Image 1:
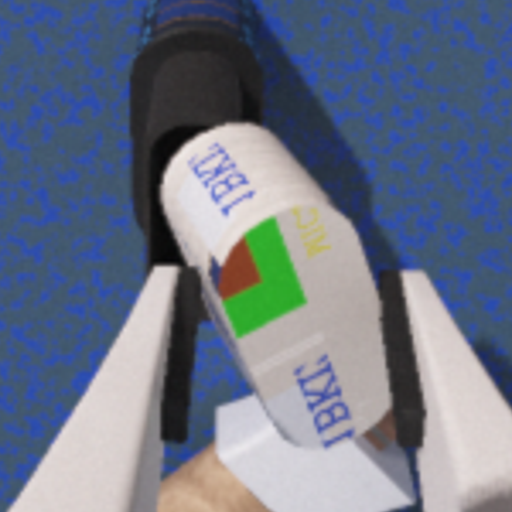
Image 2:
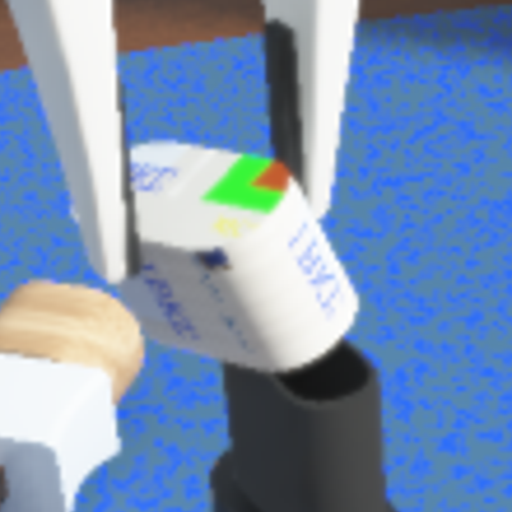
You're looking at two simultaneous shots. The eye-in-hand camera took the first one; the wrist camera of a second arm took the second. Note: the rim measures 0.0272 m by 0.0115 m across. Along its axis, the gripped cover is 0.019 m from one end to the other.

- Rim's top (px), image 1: [193, 220]
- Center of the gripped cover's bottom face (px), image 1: [248, 240]
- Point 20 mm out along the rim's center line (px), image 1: [188, 300]
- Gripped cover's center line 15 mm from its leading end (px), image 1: [299, 312]
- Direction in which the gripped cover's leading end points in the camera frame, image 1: [-0.36, -0.39, 0.85]
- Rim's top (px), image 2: [296, 346]
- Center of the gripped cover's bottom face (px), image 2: [247, 314]
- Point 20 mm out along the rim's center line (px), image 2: [285, 203]
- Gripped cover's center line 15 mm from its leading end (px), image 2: [193, 219]
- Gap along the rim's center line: 8 mm
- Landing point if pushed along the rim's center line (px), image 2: [252, 368]
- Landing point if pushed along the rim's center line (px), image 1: [247, 212]
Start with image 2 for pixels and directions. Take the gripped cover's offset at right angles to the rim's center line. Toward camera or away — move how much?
4 mm away from the camera.
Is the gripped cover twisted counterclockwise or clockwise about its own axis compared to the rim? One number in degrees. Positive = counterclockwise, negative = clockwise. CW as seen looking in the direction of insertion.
20
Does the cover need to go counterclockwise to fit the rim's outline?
No
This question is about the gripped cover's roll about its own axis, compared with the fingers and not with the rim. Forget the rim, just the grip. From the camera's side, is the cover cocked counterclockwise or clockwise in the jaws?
counterclockwise
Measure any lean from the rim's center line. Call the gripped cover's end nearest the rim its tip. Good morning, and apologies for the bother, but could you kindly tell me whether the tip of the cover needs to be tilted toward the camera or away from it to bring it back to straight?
Toward
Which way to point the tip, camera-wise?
Toward the camera.
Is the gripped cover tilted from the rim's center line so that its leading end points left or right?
Right
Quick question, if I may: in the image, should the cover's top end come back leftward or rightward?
It should come back 20° rightward.
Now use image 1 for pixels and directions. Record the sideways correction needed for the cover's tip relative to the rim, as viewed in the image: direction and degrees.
Right, 19°
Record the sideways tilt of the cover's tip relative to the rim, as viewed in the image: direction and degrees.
Left, 19°
